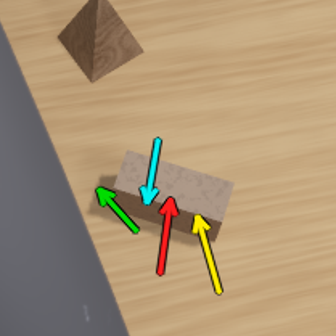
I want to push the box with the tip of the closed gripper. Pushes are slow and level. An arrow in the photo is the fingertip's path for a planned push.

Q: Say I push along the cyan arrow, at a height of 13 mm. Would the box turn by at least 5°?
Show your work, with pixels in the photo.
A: The push goes from [158, 140] to [147, 202].
In the photo, it goes mostly down.
The center of mass is at [171, 196]. Projected to the push's height, it's at [171, 201].
The push's line passes left of the center of mass.
Pushing down, left of the center of mass, turns it counterclockwise.
Answer: Yes
